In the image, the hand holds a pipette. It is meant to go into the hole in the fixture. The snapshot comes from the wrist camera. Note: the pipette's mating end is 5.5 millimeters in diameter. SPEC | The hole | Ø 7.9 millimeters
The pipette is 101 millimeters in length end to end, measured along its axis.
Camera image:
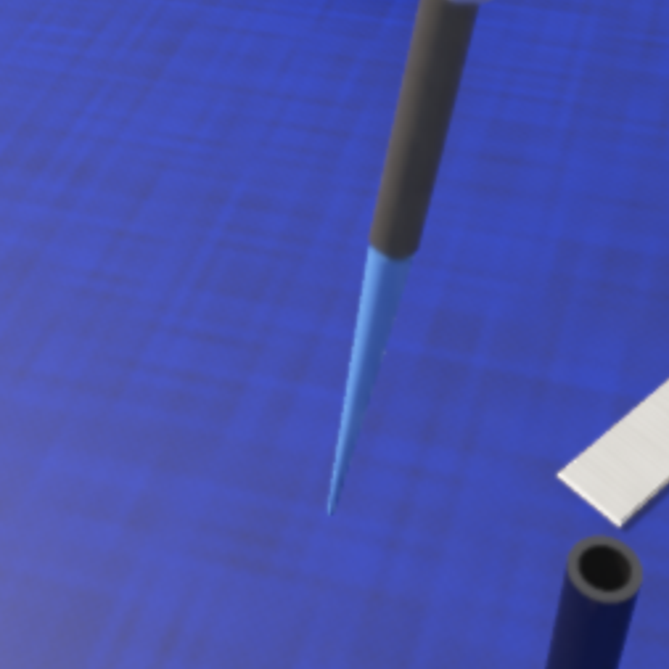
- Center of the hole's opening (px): [604, 567]
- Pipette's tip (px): [331, 512]
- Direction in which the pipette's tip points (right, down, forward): [-0.16, 0.77, 0.62]
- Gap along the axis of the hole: 6 mm
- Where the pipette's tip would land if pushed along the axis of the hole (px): [330, 536]
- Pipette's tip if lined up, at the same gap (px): [610, 544]
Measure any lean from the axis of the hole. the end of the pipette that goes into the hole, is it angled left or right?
left
